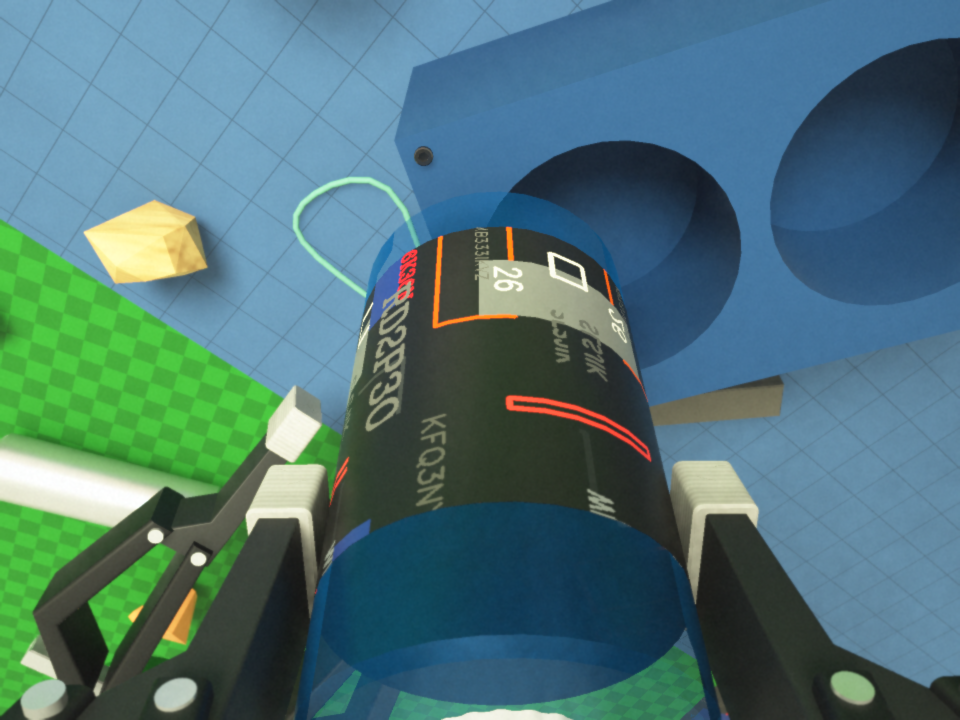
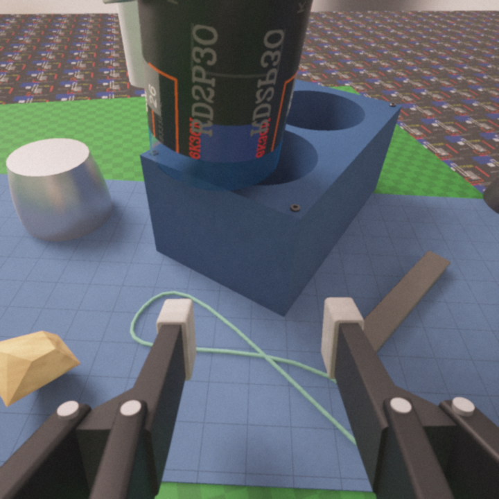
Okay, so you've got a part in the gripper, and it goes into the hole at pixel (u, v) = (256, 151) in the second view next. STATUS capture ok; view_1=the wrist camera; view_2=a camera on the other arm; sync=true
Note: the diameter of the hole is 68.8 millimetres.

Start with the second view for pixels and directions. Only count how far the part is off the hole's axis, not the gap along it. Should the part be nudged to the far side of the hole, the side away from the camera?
Yes

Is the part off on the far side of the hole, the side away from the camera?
No

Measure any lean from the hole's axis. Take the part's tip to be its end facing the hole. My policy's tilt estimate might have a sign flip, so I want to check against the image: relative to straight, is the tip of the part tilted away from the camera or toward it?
The tip is tilted away from the camera.

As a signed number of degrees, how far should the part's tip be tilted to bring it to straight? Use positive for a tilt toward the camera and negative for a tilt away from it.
+6°

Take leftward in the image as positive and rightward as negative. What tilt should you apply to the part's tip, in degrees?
-5°

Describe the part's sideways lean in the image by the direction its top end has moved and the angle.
Right, 5°

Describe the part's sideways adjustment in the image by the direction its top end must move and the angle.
Left, 5°

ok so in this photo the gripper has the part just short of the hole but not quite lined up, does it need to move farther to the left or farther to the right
farther to the right

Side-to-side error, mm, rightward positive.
-22 mm
